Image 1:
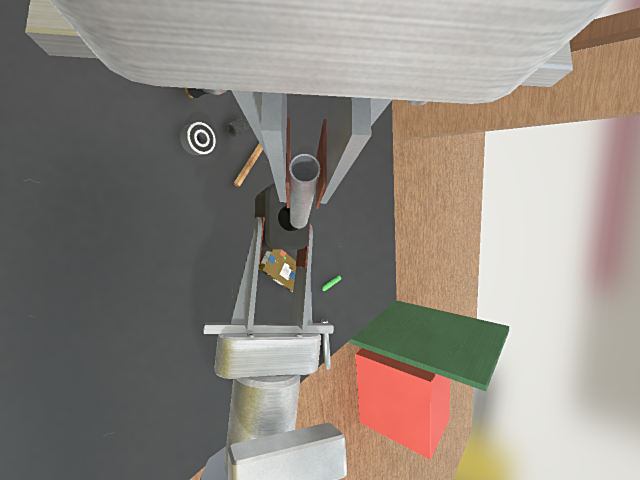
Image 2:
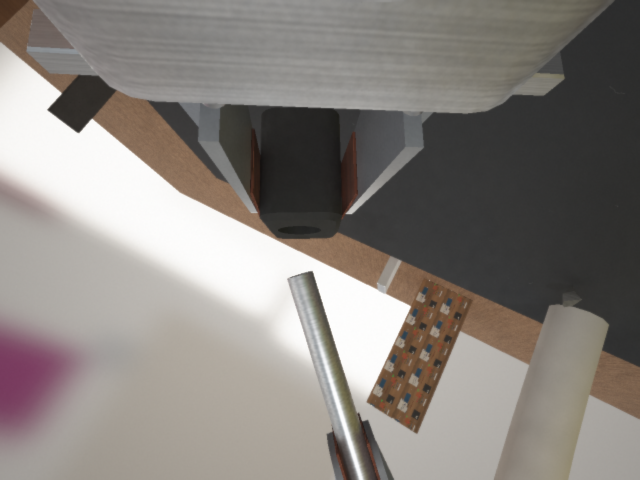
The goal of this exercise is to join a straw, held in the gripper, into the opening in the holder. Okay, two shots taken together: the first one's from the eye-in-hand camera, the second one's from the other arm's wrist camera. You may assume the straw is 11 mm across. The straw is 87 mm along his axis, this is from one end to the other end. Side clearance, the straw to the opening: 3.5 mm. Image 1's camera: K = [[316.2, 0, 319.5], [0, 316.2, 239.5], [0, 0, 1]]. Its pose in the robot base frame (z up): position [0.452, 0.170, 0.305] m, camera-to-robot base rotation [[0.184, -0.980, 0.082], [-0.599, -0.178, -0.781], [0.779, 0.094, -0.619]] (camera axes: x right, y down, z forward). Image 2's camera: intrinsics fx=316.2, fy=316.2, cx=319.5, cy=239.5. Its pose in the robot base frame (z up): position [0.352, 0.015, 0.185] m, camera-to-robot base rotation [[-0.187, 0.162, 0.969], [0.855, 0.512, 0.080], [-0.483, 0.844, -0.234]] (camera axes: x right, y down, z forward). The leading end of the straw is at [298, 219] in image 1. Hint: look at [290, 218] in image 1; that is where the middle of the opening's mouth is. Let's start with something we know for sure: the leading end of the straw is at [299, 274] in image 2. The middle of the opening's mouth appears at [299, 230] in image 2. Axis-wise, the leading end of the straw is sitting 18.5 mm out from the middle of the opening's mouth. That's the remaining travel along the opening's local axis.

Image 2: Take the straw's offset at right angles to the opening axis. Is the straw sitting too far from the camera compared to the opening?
No
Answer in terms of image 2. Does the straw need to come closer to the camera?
No.
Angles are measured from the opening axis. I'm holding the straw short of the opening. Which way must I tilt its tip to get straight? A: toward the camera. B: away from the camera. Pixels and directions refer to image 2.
B
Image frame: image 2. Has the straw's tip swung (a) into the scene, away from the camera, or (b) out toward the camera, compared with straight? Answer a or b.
b
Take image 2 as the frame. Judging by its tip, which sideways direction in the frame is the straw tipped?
Left
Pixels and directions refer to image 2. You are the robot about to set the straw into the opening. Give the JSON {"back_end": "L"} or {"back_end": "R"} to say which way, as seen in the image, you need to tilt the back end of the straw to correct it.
{"back_end": "L"}
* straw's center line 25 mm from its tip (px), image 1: [300, 210]
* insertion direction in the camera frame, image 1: [-0.37, 0.01, 0.93]
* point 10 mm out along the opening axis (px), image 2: [299, 254]
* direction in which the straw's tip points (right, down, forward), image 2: [-0.30, -0.95, 0.02]
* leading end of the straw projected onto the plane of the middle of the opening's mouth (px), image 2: [299, 229]
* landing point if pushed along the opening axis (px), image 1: [290, 221]
